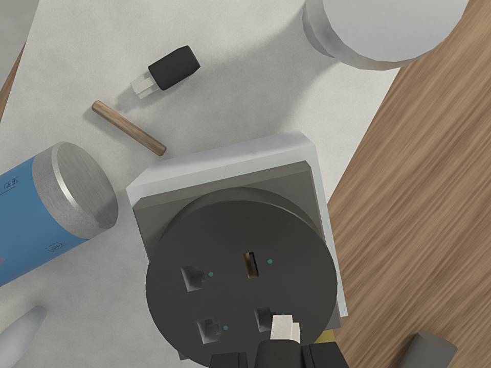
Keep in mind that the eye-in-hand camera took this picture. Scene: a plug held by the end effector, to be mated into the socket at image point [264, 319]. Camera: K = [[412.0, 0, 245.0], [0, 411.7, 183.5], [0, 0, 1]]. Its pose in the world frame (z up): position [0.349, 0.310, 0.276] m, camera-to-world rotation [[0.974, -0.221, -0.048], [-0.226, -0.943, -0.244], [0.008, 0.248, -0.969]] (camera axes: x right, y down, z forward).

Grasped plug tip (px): (284, 328)
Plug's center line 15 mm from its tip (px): (281, 359)
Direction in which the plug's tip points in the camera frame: [0.14, -0.35, 0.92]
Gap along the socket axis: 38.3 mm
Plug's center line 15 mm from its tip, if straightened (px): (288, 355)
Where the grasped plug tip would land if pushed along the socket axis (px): (275, 278)

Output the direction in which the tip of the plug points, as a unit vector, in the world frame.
[0.17, 0.07, -0.98]

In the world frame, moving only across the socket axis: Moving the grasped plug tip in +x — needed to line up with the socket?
No

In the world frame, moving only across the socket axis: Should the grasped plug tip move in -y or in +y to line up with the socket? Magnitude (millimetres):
-y, 19.3 mm

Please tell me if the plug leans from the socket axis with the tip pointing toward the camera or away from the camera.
Toward

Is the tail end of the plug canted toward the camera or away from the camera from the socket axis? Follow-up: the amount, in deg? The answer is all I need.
Away, 5.3°

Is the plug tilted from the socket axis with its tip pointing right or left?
Right

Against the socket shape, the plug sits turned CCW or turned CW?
CW

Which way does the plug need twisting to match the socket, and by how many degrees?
Counterclockwise, 6.3°

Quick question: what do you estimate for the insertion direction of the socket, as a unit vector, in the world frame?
[0.00, 0.00, -1.00]

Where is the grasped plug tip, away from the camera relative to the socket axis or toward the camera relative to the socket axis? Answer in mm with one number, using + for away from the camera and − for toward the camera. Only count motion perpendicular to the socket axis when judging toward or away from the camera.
-20.1

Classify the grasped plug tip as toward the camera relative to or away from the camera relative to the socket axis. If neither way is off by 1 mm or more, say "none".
Toward
